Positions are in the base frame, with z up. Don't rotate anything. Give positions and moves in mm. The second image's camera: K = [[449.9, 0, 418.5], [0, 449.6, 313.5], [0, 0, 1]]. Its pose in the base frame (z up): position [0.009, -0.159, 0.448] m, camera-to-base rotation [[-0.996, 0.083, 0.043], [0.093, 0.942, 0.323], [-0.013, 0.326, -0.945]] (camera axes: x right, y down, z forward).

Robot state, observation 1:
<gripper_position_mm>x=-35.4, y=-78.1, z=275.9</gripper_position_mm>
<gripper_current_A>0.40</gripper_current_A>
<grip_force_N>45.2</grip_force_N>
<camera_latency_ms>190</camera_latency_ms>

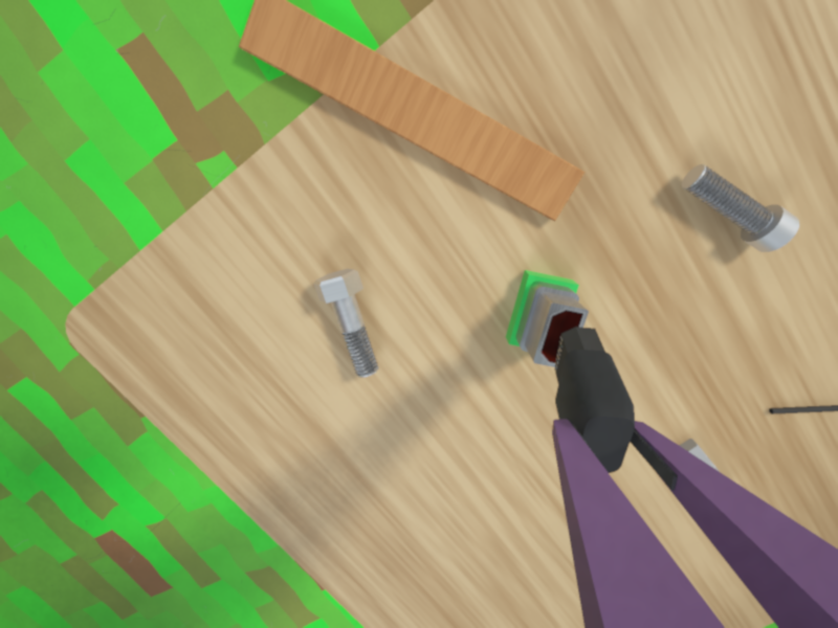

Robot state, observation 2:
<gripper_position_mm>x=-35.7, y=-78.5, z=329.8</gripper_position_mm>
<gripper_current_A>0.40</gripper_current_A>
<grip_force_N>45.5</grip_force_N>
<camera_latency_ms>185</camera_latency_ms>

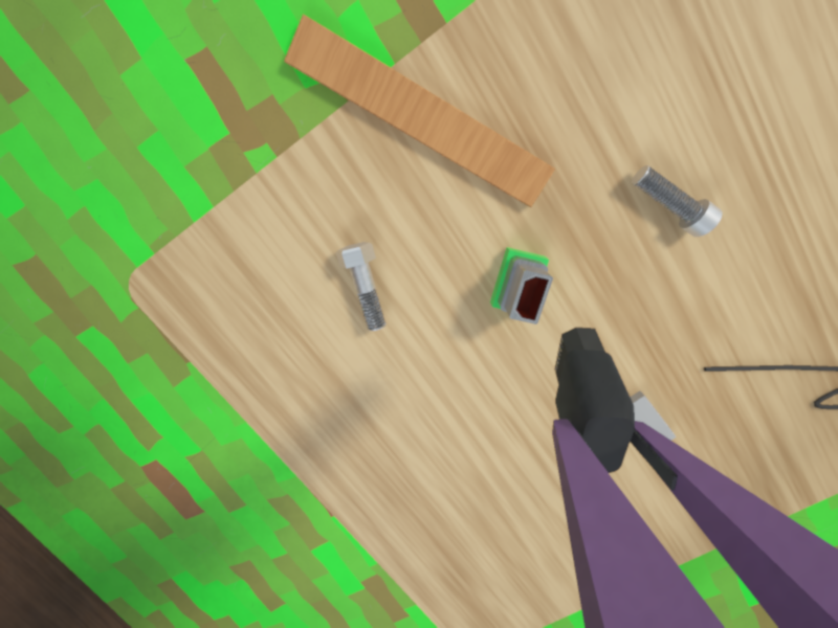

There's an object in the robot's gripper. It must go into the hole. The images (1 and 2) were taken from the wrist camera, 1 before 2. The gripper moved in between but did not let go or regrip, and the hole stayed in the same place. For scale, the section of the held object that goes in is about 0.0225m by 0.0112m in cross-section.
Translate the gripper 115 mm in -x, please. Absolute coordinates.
x=-150.7, y=-78.5, z=329.8
